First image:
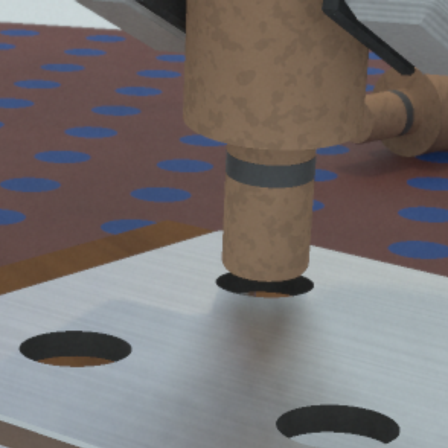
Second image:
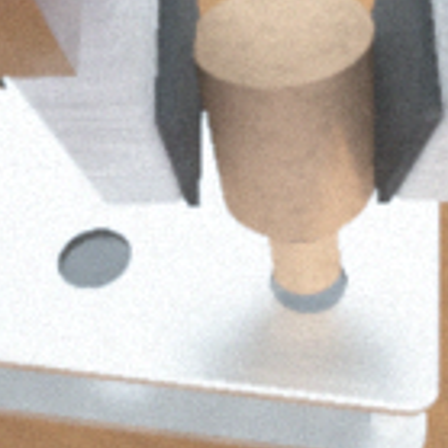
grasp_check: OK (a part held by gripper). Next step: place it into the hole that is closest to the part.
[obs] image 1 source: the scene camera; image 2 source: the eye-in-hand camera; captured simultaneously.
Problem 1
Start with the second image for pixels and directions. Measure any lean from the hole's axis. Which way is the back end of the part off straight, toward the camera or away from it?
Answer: Away from the camera, by 5°.
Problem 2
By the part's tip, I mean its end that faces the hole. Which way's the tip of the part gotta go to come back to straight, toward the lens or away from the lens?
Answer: Away
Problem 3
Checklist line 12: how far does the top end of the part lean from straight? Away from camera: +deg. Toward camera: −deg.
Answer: 5°
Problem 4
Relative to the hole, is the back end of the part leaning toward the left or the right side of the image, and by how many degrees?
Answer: Toward the left side, 4 degrees
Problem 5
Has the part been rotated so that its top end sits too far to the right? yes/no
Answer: no
